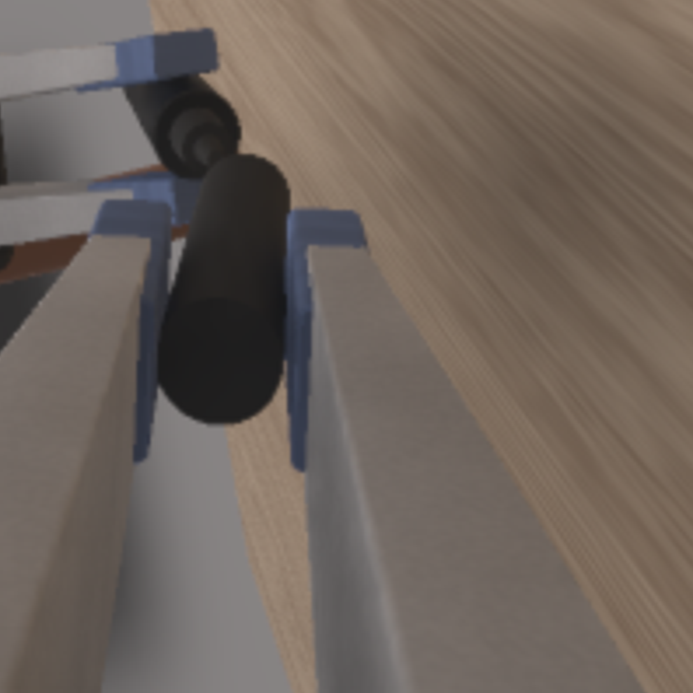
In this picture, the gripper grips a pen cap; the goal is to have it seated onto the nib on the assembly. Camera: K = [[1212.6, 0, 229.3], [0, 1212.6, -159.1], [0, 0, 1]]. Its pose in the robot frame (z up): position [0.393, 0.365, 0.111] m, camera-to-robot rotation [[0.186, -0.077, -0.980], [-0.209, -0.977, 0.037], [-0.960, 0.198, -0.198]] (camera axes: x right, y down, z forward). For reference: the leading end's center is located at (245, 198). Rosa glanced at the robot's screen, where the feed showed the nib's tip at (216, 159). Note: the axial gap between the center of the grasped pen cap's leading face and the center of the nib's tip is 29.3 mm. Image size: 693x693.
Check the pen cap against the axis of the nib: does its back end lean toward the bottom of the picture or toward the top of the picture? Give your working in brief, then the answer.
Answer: Leading end at (245, 198)
50 mm back along its center line: (222, 336)
If it were straight, that would be at (316, 291)
The difference has a component of 44.5 px toward the bottom of the picture
At about 8.77 px/mm, that's 44.5 / 8.77 = 5.1 mm
Its back end leans asin(5.1 / 50) = 6° that way, so its leading end points toward the top of the picture
So: Down

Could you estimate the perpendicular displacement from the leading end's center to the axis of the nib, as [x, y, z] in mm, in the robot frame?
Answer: [0.0, 0.7, 0.2]

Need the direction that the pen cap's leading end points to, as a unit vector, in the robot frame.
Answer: [-0.96, 0.05, -0.27]

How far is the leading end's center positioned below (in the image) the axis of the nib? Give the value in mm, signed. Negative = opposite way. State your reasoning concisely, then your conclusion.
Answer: Leading end at (245, 198), nib at (216, 159)
Gap along the axis ≈ 29.3 mm
Pushed straight on, it lands at (218, 163)
Its miss has a component of 3.4 px toward the bottom of the picture
Scale that way ≈ 5.6 px/mm
Offset = 3.4 / 5.6 = 0.6 mm
So: +0.6

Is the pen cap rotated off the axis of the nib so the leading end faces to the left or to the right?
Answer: Right

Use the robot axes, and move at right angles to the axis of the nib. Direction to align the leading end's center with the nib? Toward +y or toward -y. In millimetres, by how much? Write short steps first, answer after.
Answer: Move to the right ≈ -0.3 mm, along [0.03, -0.21, -0.98]
Move toward the bottom of the picture ≈ -0.6 mm, along [-0.01, -0.98, 0.21]
y: -0.3 × -0.21 + -0.6 × -0.98 = 0.7 mm
So: 0.7 mm +y
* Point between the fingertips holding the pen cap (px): (227, 271)
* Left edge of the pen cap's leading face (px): (199, 196)
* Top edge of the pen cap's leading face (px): (244, 152)
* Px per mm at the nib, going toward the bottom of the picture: 5.6
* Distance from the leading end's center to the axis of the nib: 0.7 mm
